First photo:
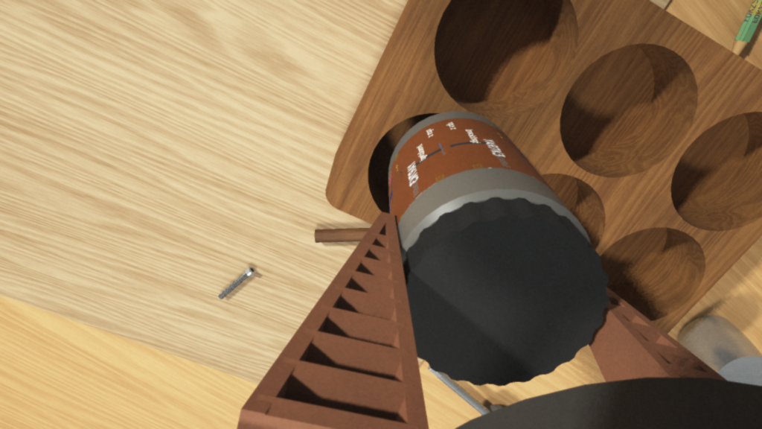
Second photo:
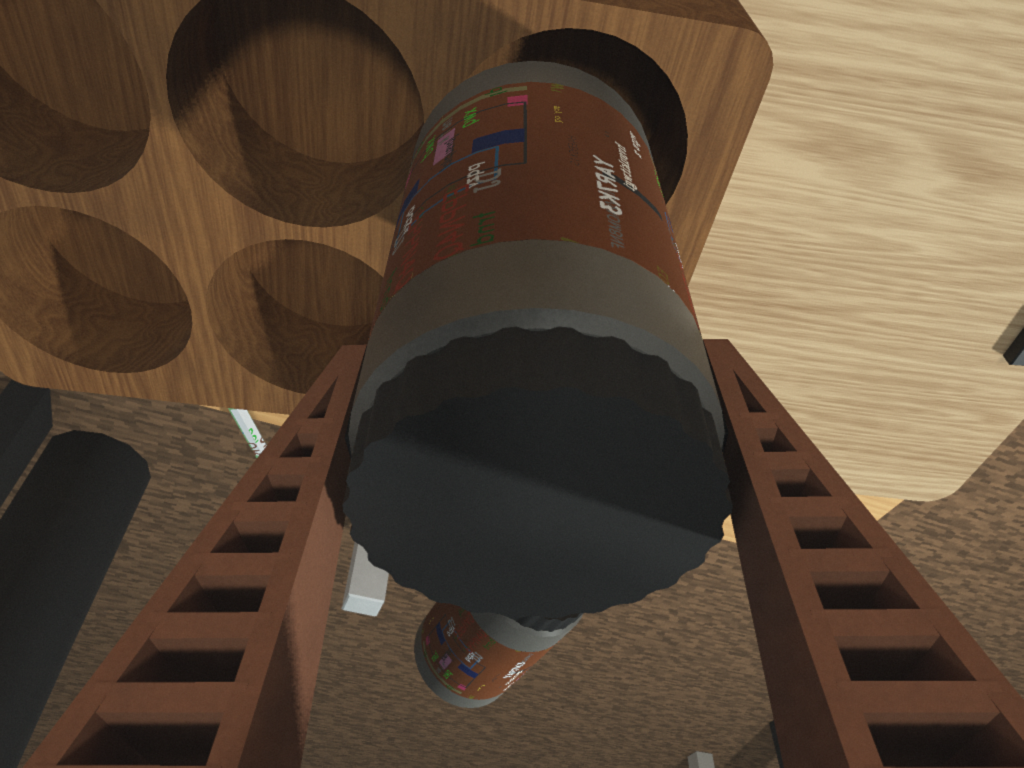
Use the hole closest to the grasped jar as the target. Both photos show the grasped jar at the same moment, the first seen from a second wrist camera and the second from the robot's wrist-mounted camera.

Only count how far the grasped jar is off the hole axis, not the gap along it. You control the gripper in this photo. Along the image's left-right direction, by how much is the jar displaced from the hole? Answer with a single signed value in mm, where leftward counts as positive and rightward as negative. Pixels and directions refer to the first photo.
-10.0 mm

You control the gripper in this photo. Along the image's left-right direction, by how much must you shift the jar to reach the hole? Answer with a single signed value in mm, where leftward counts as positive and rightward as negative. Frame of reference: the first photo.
+10.0 mm
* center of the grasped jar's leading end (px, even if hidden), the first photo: x=451, y=173
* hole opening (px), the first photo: x=431, y=176
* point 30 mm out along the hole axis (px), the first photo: x=437, y=200
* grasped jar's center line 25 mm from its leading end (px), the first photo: x=459, y=193
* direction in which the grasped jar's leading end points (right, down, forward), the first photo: [0.00, -0.43, 0.90]
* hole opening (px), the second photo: x=564, y=157
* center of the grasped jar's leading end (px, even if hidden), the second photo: x=531, y=180
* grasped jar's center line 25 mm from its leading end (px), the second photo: x=532, y=231
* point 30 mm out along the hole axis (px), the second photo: x=569, y=217
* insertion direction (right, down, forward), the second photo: [0.01, -0.69, 0.72]
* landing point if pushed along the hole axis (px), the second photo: x=531, y=175
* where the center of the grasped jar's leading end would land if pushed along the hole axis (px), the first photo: x=450, y=171
